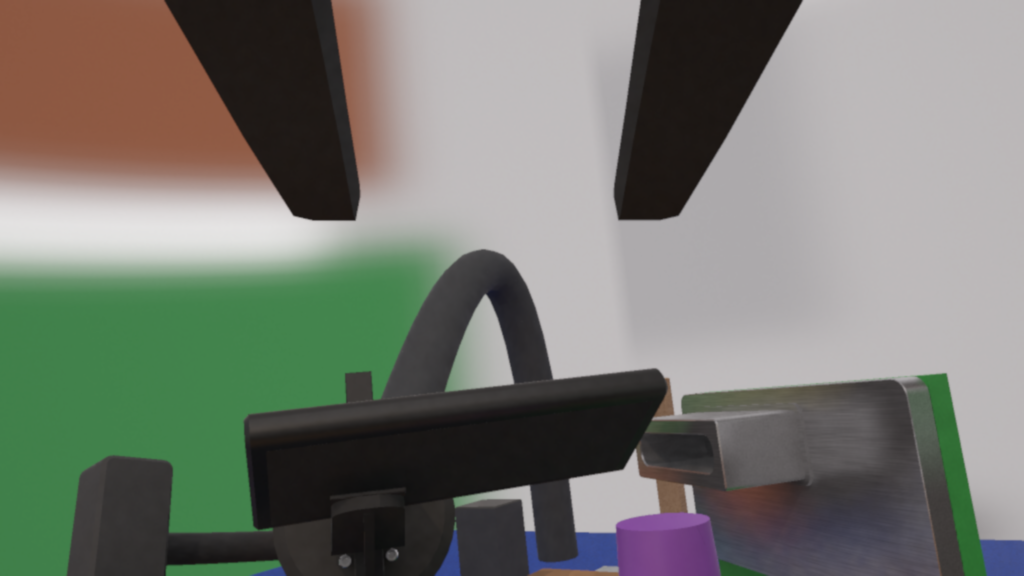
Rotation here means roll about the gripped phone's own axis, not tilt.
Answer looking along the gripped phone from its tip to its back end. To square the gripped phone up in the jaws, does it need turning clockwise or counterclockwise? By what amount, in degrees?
Counterclockwise, 19 degrees
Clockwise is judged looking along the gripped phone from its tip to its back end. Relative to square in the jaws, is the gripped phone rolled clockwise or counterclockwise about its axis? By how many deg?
Clockwise, 19 degrees
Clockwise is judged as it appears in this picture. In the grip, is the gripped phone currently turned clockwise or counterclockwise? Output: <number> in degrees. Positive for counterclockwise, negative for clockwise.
19
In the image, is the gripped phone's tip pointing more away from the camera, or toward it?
Away
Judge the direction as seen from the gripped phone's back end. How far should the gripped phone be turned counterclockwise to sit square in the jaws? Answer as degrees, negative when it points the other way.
-19
